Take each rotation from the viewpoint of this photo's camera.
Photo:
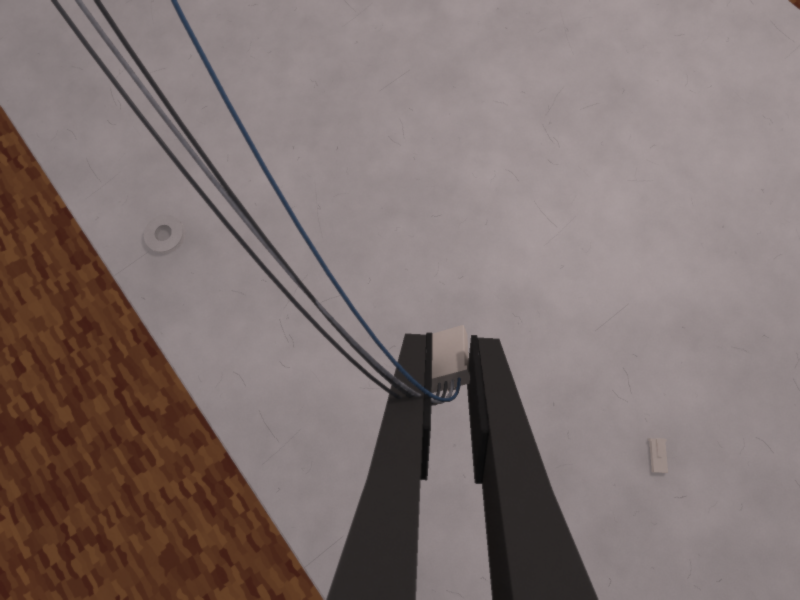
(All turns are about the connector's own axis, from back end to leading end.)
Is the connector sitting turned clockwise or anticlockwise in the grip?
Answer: Anticlockwise
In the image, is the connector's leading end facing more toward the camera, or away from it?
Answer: Away
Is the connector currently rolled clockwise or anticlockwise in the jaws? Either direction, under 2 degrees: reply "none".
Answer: Anticlockwise
